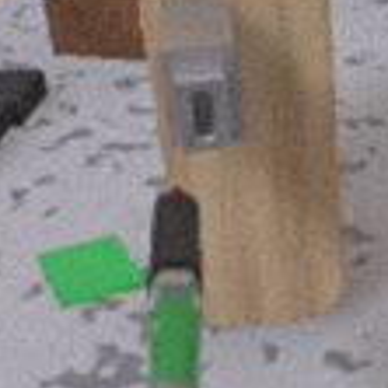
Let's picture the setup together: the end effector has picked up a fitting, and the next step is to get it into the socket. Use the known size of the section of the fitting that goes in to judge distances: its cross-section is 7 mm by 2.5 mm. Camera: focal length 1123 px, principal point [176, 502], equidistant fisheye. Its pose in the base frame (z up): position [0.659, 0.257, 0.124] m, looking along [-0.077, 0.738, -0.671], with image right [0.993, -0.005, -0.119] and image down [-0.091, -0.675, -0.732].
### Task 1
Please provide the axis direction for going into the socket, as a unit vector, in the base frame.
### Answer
[0.00, 1.00, 0.00]
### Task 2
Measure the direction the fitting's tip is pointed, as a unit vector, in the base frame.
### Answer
[-0.01, 0.99, -0.14]
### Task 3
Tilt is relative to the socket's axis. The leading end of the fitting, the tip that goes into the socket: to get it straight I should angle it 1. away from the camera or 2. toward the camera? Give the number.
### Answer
2
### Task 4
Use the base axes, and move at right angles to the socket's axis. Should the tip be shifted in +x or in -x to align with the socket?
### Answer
+x
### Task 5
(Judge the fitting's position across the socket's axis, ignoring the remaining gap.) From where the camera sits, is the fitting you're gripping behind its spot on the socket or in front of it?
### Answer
Behind
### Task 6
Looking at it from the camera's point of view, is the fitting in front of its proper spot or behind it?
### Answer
behind
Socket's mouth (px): [203, 115]
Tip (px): [176, 208]
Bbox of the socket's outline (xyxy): [191, 90, 215, 139]
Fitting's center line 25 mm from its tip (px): [175, 276]
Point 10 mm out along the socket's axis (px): [205, 144]
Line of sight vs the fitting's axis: 19.3°
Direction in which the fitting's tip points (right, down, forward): [0.00, -0.56, 0.83]
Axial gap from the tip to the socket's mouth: 6.1 mm
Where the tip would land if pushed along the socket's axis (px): [176, 189]
